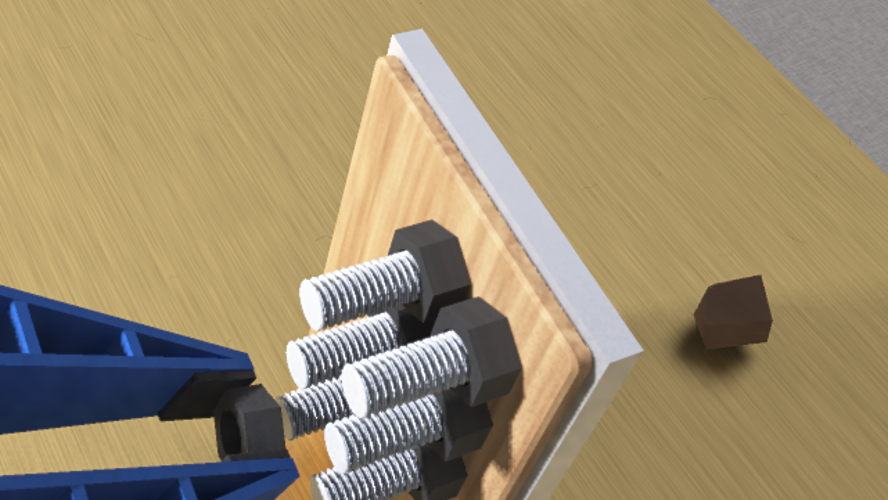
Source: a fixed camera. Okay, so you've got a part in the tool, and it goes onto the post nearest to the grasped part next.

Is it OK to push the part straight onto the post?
Not yet. Tilt the part's back end 7° toward the bottom of the picture and 9° further from the camera, pivoting on its leading end. Shift the part 1 mm toward the top of the picture and 1 mm further from the camera. Then guide it straight on.
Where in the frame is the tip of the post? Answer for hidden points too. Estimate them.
x=283, y=418
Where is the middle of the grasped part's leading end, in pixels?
x=267, y=428
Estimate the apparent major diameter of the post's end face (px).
47
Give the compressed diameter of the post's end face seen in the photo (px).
13
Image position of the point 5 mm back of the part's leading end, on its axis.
x=246, y=432
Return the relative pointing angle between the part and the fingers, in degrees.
18
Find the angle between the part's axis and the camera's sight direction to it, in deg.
66
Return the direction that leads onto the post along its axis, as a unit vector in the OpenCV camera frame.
[0.90, -0.21, 0.38]
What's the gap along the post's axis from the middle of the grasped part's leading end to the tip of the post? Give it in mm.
4 mm
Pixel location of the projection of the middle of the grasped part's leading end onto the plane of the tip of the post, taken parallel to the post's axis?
x=285, y=422
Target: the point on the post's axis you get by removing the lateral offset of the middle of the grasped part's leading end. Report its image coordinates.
x=265, y=425
